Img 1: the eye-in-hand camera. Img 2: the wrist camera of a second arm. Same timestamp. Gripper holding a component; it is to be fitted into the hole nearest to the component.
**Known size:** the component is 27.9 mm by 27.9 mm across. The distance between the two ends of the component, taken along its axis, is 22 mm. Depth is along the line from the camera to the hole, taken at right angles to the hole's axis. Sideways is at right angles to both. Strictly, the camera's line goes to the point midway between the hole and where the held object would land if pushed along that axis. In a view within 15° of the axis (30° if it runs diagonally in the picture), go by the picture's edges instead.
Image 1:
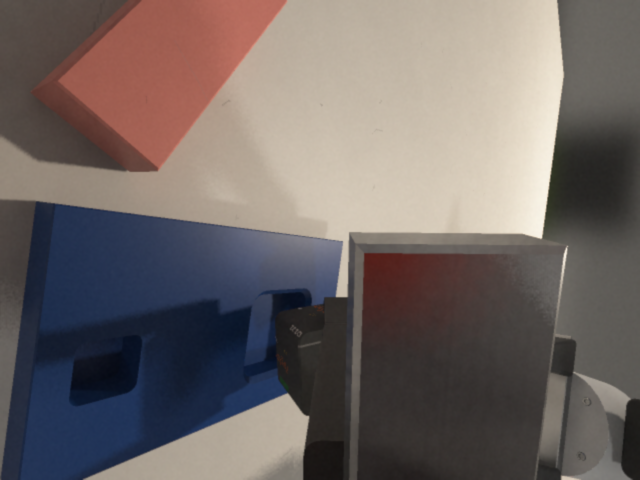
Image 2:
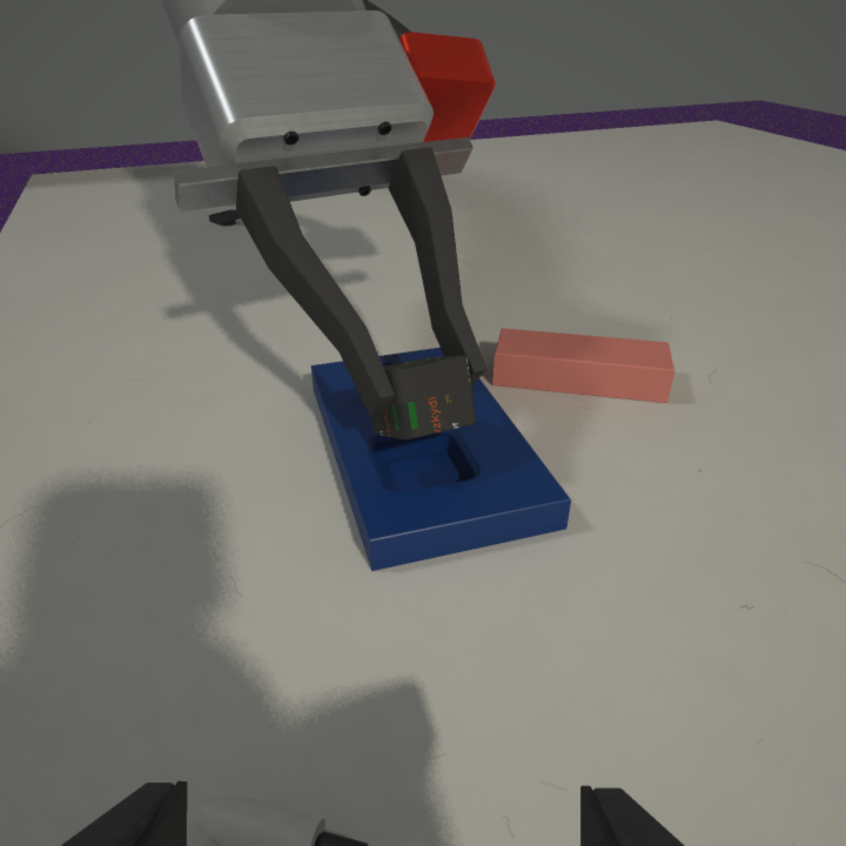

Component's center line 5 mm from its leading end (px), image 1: (316, 346)
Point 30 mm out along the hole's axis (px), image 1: (344, 356)
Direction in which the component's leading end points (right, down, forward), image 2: [0.15, 0.98, 0.15]
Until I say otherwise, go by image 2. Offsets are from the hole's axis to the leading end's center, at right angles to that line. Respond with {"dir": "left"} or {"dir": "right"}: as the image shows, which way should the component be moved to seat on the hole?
{"dir": "left"}
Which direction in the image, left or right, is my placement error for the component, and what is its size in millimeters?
Right, 0.8 mm
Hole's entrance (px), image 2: (422, 456)
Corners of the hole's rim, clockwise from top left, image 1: (257, 296), (310, 292), (300, 363), (245, 381)
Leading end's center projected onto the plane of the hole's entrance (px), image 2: (424, 460)
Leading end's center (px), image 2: (424, 428)
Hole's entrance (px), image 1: (281, 332)
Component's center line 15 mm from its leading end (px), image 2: (417, 384)
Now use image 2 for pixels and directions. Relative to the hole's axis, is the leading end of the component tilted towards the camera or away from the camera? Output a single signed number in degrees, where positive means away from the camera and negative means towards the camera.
-25
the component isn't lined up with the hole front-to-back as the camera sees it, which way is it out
forward, toward the camera
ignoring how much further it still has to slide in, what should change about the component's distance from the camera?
make it farther
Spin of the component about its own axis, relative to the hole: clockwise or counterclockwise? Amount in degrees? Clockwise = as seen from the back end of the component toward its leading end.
12 degrees counterclockwise
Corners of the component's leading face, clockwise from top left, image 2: (373, 433), (440, 418), (478, 423), (405, 440)
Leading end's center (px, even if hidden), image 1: (310, 341)
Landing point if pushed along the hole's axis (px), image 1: (285, 331)
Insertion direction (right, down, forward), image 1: [-0.79, -0.11, 0.60]
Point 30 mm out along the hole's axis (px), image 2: (421, 381)
